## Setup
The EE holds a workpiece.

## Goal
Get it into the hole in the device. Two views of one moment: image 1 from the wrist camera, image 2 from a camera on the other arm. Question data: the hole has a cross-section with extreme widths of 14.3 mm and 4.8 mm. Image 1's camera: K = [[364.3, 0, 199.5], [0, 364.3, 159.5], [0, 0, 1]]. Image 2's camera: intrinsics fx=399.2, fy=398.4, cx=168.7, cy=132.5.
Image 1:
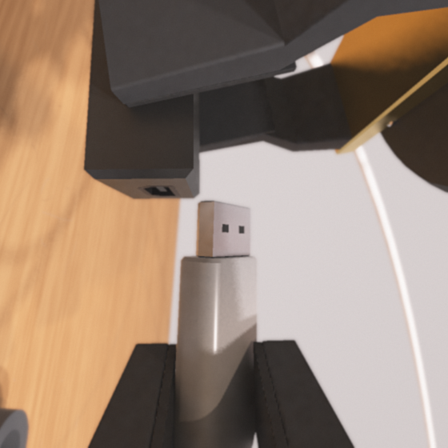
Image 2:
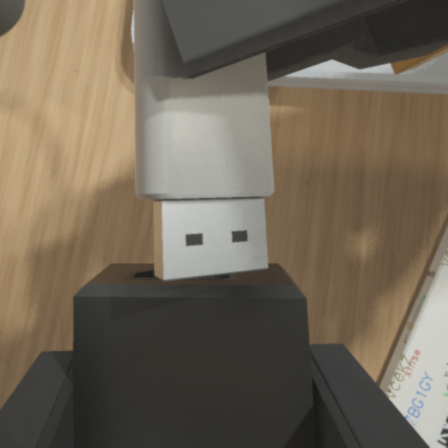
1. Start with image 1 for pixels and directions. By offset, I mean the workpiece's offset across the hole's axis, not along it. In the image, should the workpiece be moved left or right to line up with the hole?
Left
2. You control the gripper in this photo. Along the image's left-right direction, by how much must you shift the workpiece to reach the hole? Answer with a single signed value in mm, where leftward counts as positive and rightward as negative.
+11.7 mm
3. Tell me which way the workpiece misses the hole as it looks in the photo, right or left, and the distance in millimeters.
Right, 11.7 millimeters
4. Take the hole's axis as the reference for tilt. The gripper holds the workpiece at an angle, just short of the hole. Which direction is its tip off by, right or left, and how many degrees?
Right, 2 degrees
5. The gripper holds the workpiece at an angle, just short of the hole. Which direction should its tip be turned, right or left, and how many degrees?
Left, 2 degrees
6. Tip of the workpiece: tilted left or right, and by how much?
Right by 2°
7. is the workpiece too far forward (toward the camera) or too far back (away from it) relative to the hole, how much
too far forward, 5.2 mm
